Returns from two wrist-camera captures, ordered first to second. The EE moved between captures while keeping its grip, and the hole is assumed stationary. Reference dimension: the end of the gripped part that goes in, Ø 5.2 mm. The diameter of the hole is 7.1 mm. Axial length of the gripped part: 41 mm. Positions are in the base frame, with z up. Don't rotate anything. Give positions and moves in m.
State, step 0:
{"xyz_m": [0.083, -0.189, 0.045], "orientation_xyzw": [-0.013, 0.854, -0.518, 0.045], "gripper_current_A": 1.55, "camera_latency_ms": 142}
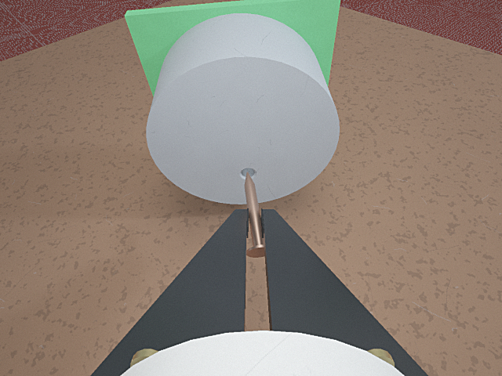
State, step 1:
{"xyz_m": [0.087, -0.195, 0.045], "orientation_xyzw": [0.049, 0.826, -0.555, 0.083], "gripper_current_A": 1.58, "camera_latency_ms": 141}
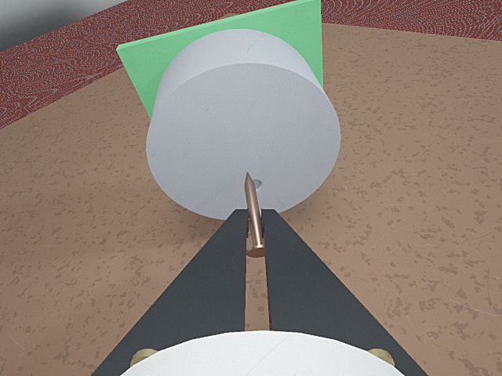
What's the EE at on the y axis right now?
-0.195

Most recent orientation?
[0.049, 0.826, -0.555, 0.083]

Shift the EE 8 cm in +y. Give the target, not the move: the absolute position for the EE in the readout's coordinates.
[0.087, -0.115, 0.045]
